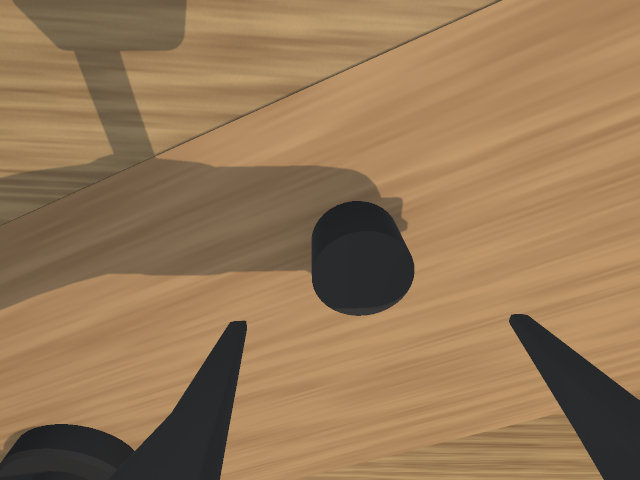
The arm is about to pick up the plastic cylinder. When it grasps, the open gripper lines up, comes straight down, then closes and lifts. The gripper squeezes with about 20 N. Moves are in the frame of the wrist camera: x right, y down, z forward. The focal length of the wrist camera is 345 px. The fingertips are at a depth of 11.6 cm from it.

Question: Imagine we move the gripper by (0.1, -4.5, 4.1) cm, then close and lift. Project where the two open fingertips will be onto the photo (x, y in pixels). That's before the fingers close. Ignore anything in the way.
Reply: (268, 204) and (462, 200)

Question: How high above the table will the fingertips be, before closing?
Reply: 0.8 cm

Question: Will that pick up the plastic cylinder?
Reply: No
